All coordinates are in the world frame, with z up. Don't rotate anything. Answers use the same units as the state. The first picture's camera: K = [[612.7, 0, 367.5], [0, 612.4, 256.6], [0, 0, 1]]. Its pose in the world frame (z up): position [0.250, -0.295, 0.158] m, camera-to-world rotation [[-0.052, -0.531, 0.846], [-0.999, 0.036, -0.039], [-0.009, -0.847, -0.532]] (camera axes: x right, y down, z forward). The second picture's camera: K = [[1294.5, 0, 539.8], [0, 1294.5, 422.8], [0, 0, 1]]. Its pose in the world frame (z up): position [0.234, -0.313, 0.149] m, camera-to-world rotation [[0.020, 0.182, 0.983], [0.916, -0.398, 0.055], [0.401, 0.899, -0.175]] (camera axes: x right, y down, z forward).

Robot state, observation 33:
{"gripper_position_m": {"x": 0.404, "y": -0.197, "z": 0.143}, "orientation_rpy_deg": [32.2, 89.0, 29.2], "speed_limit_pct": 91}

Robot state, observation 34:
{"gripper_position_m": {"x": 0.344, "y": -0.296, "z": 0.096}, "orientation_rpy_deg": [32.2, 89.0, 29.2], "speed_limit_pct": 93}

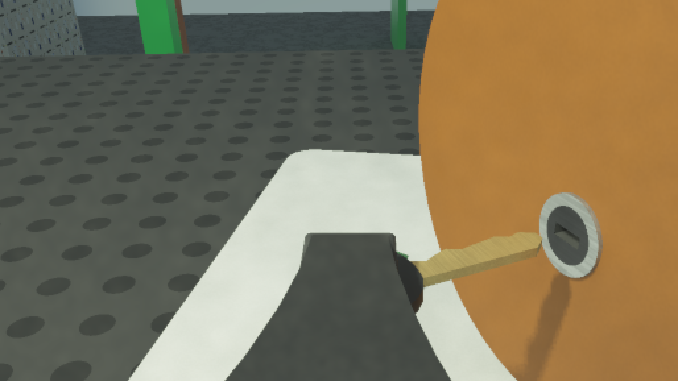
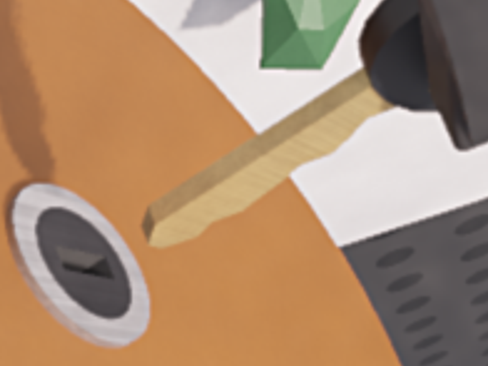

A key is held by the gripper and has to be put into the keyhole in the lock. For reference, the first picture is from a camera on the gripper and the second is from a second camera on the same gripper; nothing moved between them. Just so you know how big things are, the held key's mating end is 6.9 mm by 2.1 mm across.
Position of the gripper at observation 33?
{"x": 0.404, "y": -0.197, "z": 0.143}
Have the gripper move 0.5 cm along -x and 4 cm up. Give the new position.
{"x": 0.339, "y": -0.296, "z": 0.136}
